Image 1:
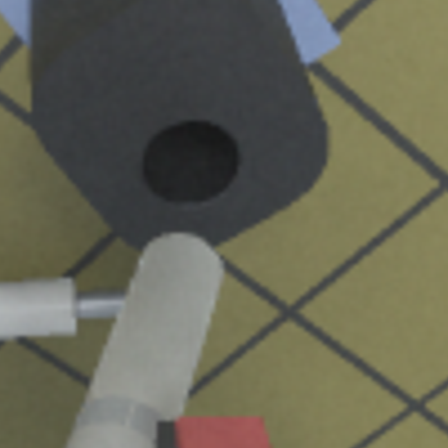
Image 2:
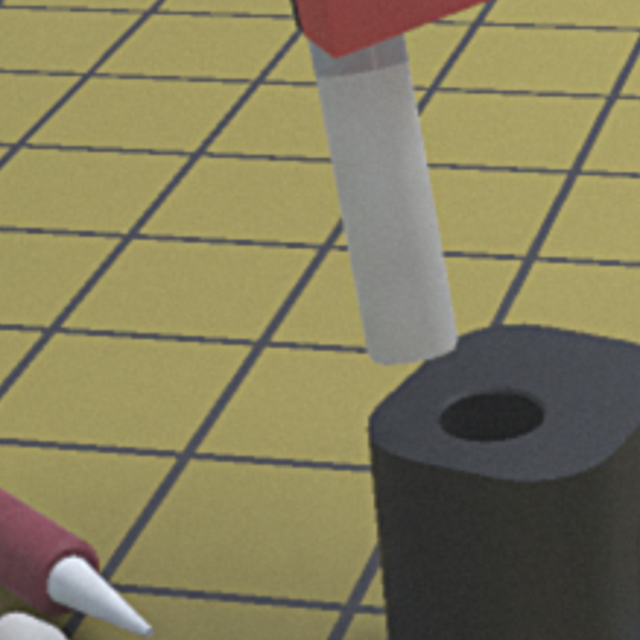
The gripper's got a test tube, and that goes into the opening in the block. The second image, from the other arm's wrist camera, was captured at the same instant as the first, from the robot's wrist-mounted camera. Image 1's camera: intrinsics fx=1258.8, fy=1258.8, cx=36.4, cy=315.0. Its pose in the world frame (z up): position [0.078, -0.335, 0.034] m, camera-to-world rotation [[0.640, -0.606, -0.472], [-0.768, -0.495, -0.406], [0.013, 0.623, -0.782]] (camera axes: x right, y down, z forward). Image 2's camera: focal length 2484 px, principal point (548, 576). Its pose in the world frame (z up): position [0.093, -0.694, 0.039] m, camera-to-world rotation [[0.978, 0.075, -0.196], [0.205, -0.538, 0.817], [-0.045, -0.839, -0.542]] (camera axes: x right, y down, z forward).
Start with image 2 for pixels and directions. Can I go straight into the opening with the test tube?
No. Swing the test tube's tail end 5.8° to the right and 16.0° toward the viewer, pivoting on its tip. Shift the test tube 9 mm to the right and 2 mm away from the viewer. Then slide it straight in.
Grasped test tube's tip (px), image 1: (182, 265)
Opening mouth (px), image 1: (191, 166)
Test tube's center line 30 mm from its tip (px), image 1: (136, 398)
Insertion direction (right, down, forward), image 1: [-0.01, -0.62, 0.78]
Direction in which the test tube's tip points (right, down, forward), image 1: [0.28, -0.58, 0.76]
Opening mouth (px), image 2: (491, 414)
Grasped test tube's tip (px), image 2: (414, 353)
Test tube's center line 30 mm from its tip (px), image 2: (371, 122)
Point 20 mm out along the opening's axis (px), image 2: (482, 277)
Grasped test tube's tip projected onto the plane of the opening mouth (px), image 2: (420, 428)
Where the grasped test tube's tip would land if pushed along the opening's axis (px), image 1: (175, 221)
